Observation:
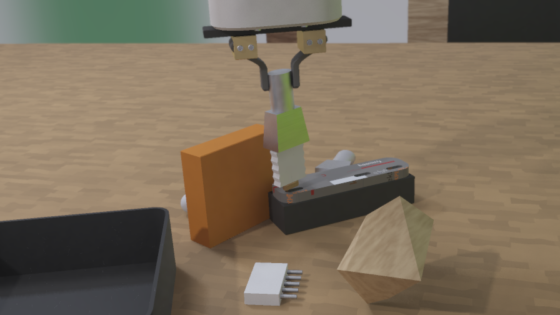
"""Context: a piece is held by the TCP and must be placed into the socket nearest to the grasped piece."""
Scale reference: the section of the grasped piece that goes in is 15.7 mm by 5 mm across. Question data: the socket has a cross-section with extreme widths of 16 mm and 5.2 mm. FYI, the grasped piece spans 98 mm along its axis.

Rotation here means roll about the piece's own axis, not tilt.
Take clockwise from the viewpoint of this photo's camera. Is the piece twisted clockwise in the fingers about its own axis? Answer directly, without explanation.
No

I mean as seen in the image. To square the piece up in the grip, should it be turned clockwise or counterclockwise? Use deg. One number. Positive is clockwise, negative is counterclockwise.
+31

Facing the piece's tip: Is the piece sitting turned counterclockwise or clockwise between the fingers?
Clockwise
